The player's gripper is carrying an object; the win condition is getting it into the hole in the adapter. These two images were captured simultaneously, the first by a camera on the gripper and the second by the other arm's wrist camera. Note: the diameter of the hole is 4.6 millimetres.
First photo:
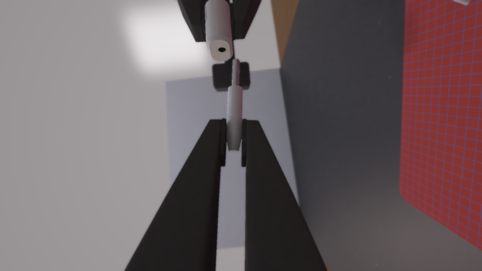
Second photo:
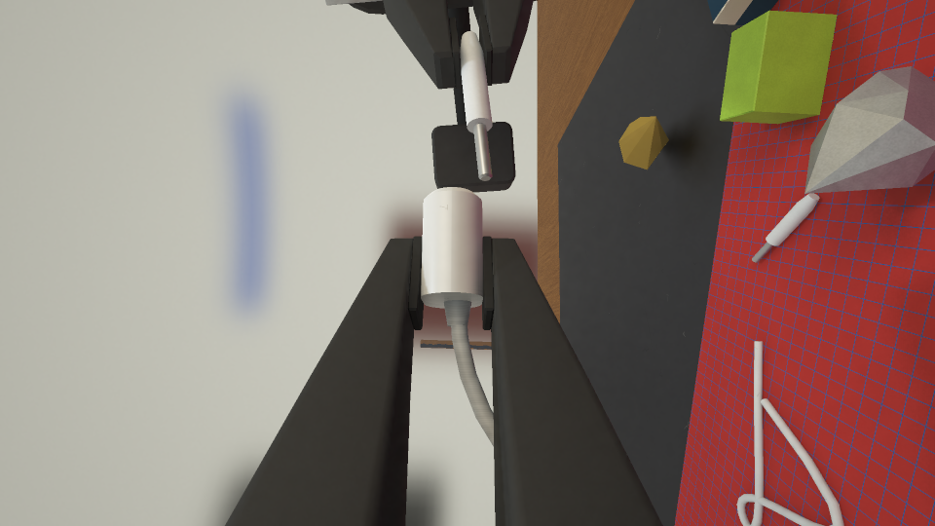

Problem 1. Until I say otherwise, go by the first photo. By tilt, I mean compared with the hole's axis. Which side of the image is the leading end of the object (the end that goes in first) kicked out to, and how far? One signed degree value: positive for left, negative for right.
-5°

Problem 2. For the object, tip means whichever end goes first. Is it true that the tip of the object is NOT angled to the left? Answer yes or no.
yes

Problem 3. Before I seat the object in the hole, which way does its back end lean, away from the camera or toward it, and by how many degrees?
Toward the camera, by 2 degrees.

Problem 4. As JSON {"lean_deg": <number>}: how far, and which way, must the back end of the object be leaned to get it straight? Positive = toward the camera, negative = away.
{"lean_deg": -2}

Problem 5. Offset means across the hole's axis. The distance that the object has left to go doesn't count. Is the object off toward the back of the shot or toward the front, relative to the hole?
Toward the front

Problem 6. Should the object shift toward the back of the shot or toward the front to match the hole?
Toward the back

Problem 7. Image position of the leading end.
(236,60)

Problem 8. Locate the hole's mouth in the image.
(222,49)

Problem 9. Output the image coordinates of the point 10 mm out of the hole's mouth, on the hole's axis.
(222,64)

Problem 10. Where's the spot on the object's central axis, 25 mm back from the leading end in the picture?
(235,101)

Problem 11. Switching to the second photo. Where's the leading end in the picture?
(485,178)

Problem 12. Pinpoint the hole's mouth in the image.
(458,206)

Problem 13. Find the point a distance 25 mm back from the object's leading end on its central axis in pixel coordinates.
(477,106)

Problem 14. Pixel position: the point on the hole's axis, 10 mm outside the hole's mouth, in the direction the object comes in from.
(458,173)

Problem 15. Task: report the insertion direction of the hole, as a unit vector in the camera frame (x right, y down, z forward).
[0.00, 0.97, -0.26]

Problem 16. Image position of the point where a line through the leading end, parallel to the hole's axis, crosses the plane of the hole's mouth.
(486,213)

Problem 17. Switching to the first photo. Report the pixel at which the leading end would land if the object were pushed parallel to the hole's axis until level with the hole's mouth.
(235,43)
